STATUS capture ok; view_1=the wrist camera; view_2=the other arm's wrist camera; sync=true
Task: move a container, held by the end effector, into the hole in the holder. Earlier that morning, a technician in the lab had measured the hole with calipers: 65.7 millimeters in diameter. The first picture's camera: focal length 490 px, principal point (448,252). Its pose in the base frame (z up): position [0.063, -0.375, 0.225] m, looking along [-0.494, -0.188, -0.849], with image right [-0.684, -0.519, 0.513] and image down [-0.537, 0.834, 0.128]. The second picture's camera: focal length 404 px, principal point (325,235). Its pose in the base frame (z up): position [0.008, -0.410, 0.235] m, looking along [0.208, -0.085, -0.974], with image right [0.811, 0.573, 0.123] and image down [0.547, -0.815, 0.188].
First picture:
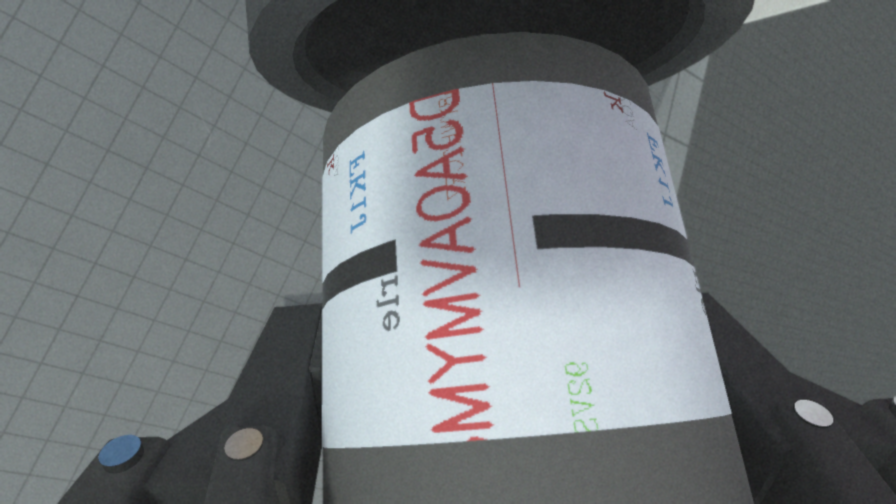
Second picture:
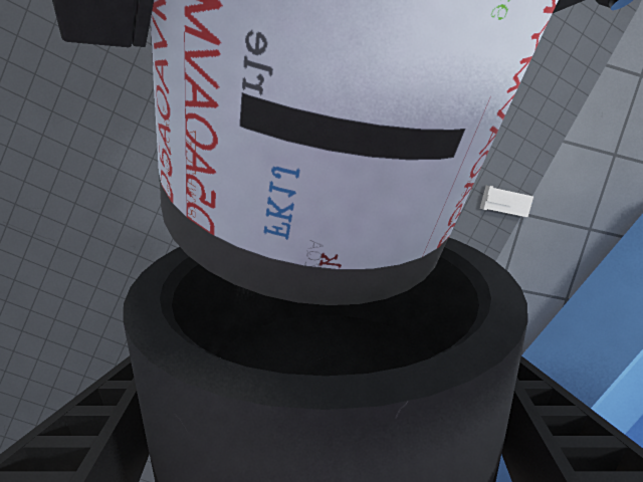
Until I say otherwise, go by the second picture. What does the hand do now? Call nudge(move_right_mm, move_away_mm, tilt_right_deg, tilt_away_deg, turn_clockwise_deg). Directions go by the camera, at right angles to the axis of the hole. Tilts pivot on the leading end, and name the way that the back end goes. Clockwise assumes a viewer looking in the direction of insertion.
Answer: nudge(4.1, -8.2, -10, 16, 0)
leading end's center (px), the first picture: (483,141)
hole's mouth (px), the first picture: (491,65)
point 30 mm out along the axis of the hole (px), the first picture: (502,229)
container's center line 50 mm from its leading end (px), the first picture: (514,399)
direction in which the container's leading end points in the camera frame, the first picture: [-0.08, -0.94, 0.32]
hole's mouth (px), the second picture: (325,272)
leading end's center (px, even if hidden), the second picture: (306,211)
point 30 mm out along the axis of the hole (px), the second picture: (325,135)
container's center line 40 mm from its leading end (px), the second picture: (343,23)
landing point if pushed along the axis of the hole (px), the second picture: (307,258)
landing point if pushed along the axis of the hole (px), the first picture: (479,82)
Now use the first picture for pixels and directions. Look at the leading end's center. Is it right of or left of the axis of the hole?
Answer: left
